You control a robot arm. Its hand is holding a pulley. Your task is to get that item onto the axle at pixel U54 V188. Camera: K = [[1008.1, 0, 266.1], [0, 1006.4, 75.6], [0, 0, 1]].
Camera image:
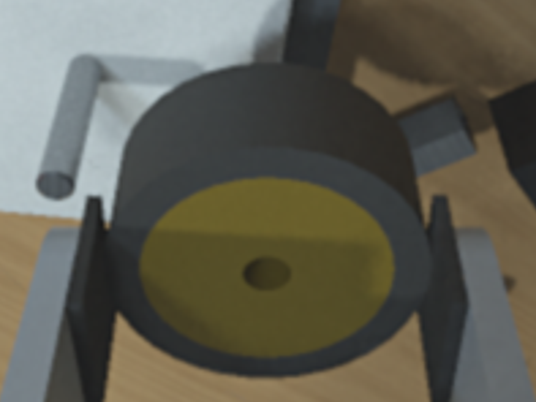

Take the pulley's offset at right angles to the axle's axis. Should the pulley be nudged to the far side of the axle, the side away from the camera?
Yes

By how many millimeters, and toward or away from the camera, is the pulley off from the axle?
7 mm toward the camera.

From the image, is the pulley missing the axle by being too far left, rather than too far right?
No

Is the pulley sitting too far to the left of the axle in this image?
No
